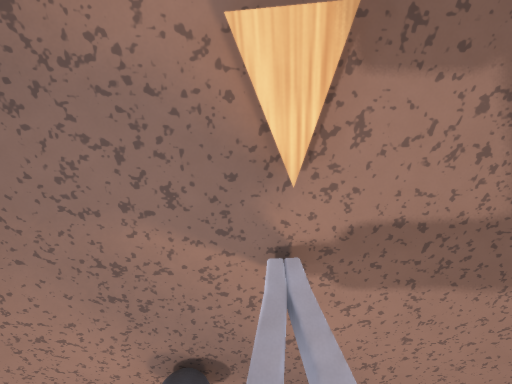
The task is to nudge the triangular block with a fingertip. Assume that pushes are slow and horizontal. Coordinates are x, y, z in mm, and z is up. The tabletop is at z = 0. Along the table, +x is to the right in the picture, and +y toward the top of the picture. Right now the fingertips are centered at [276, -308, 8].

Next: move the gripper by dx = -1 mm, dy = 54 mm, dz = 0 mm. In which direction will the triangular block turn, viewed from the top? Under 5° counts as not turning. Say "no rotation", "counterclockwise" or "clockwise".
no rotation

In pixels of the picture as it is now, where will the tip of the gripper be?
[289, 158]

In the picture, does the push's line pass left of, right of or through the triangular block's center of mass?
Through it
